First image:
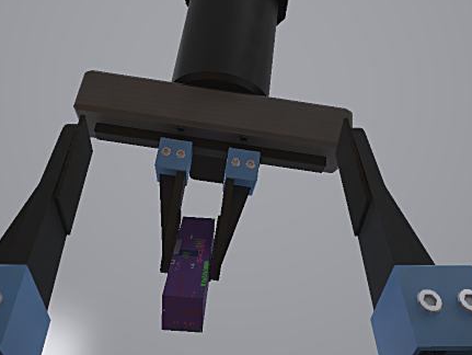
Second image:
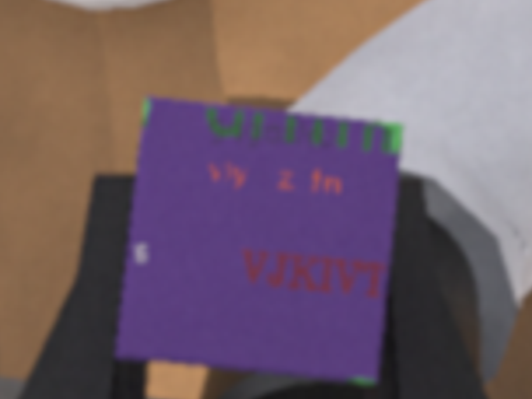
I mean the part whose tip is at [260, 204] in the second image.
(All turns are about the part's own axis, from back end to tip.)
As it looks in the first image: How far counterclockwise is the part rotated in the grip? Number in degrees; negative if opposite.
5.3
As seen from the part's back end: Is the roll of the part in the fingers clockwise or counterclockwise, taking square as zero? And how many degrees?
Clockwise, 5.3°
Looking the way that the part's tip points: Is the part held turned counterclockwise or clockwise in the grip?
Clockwise
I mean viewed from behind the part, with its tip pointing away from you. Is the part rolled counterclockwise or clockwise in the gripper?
Clockwise
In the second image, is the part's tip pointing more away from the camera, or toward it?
Away
